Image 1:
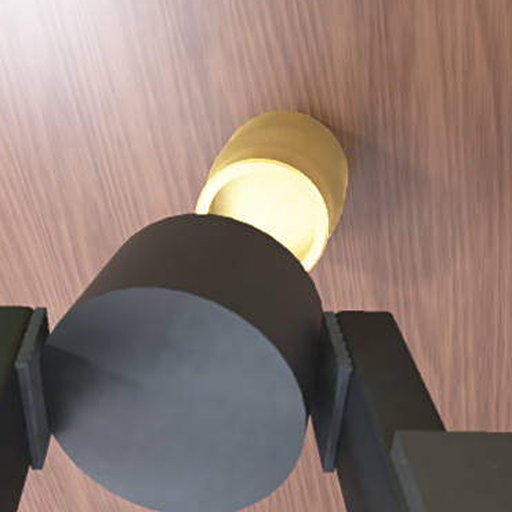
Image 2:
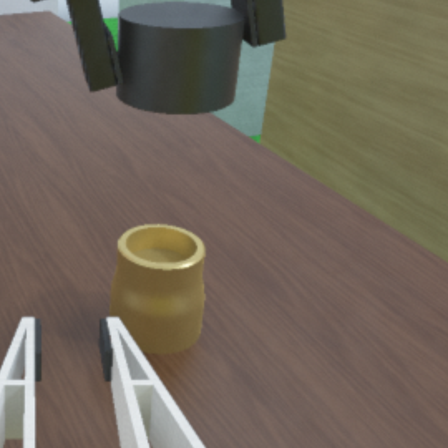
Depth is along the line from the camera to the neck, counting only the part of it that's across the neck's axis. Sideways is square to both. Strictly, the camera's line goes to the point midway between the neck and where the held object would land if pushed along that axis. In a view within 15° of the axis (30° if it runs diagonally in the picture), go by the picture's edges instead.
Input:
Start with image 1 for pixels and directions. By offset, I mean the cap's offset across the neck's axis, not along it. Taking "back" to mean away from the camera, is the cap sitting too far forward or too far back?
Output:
too far forward

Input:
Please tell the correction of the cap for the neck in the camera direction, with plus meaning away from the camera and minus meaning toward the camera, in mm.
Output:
+7.8 mm
